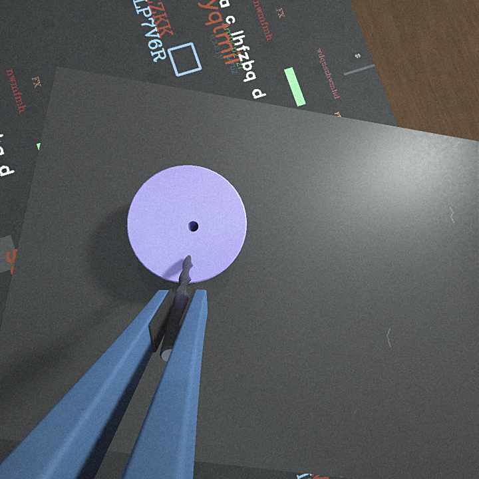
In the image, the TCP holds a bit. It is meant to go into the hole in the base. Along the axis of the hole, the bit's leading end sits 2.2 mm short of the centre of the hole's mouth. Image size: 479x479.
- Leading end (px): [189, 259]
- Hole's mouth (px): [192, 226]
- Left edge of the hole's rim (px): [187, 226]
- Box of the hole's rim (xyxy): [187, 221, 198, 231]
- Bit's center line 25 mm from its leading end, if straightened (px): [176, 262]
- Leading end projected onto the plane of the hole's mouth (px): [189, 259]

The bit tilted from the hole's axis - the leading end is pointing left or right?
Left

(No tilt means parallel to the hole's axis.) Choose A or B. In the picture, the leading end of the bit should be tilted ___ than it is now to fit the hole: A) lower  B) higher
A

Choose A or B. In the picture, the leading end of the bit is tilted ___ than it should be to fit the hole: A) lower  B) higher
B

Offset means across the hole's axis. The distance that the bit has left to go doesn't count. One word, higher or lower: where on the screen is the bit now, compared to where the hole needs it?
lower

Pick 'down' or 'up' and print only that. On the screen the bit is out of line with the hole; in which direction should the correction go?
up
